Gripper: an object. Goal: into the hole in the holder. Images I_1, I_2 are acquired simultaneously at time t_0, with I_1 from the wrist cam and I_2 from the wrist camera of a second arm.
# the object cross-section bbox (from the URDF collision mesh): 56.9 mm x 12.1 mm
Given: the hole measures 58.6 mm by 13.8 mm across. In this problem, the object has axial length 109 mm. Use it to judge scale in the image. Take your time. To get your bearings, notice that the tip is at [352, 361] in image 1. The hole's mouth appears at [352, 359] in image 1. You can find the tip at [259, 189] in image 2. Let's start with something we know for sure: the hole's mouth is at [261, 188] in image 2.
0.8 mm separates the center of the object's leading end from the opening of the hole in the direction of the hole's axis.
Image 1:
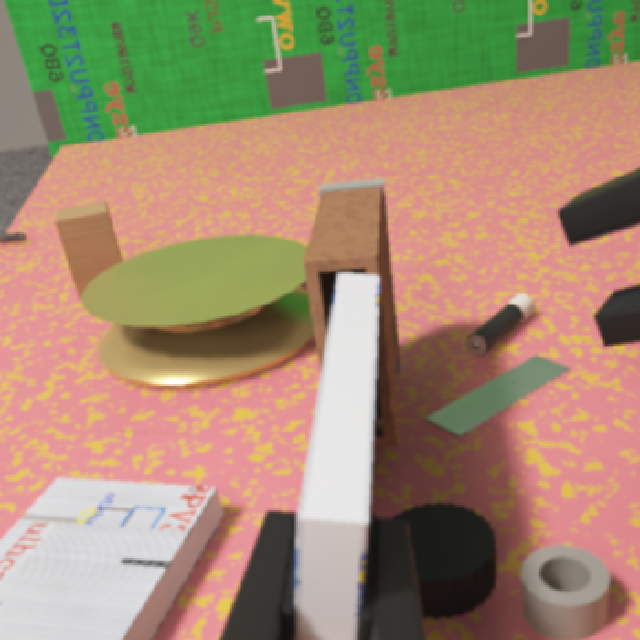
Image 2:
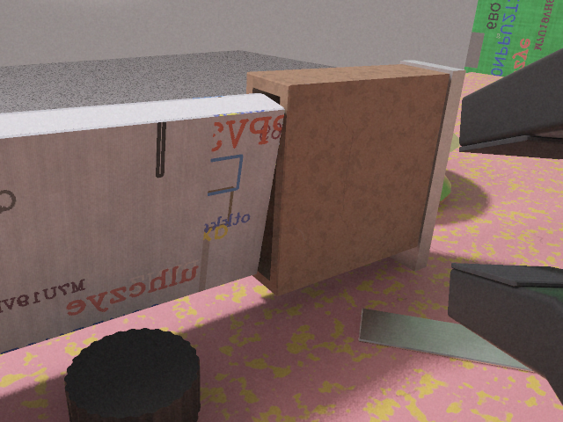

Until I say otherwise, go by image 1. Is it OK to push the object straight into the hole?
Not yet. Roll the object 9.9° anticlockwise, as seen from its tail end. Then push it straight in.
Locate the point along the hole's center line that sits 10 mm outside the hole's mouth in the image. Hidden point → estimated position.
[351, 375]
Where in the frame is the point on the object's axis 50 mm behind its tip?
[343, 455]
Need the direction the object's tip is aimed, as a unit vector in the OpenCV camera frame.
[0.03, -0.52, 0.85]
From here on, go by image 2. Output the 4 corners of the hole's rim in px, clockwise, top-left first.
[252, 87], [280, 96], [270, 281], [246, 262]
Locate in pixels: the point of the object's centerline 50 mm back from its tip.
[92, 224]
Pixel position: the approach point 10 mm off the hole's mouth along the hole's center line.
[233, 194]
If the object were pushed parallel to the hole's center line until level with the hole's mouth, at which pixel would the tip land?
[261, 189]
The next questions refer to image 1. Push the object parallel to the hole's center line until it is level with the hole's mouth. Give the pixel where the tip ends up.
[353, 360]
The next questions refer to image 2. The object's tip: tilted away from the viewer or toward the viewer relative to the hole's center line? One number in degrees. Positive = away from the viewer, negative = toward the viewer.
0.0
